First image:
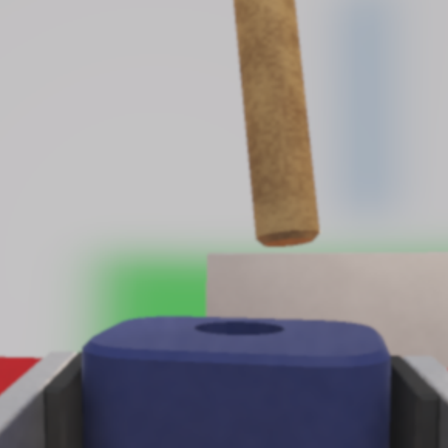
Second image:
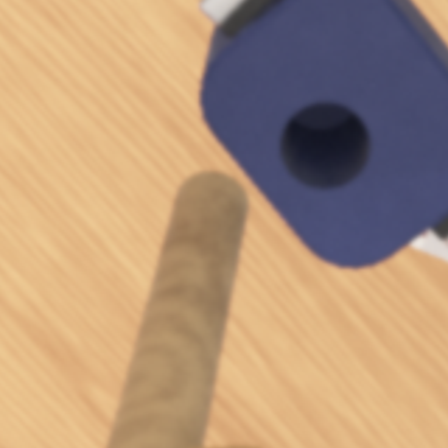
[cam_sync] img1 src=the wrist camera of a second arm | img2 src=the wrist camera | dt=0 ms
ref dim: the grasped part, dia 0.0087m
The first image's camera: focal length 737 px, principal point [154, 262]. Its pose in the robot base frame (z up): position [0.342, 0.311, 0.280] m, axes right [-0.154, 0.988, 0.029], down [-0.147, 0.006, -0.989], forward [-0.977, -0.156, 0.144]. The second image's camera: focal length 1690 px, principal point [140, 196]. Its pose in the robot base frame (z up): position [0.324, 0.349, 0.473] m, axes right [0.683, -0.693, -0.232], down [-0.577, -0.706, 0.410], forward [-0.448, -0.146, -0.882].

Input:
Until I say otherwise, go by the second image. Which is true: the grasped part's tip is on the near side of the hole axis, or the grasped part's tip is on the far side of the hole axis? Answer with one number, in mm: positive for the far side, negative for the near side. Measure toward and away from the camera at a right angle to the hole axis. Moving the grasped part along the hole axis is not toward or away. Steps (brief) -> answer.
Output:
The second image: tip at [212, 199], hole at [325, 146]
The first image: tip at [288, 242], hole at [238, 328]
Let g be the gap along the axis, d the offset away from the second image's camera, and s the offset to the right in the second image
s ≈ -13.1 mm
In the second image it looks 5.1 mm out along the axis: 0.25 g + 0.96 d + 0.12 s = 5.1
In the first image it looks 11.7 mm out along the axis: 0.99 g + 0.11 d - 0.1 s = 11.7
Solving: g = 10.0 mm, d = 4.3 mm
Answer: 4.3

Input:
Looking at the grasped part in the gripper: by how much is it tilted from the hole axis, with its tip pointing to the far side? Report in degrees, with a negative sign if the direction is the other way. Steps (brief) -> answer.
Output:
If it were straight, the grasped part would be seen about 17° from end-on
It's seen about 29° from end-on
Its rear end leans 29 - 17 = 12° to the far side, so its tip points to the near side
Answer: -12

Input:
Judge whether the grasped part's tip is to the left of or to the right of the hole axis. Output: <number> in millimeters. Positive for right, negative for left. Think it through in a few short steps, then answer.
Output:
Tip at [212, 199], hole at [325, 146]
Gap along the axis ≈ 10.0 mm
Pushed straight in, it lands at [216, 176]
Its miss has a component of 107.6 px left
Scale that way ≈ 8.23 px/mm
Offset = 107.6 / 8.23 = 13.1 mm
Answer: -13.1
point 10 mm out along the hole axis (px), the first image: [239, 246]
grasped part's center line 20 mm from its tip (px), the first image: [274, 102]
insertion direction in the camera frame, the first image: [0.00, 1.00, 0.06]
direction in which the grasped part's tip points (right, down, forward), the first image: [0.07, 0.99, -0.14]
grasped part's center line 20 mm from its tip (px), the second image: [192, 287]
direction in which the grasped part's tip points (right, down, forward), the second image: [0.15, -0.47, 0.87]
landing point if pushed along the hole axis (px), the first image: [287, 315]
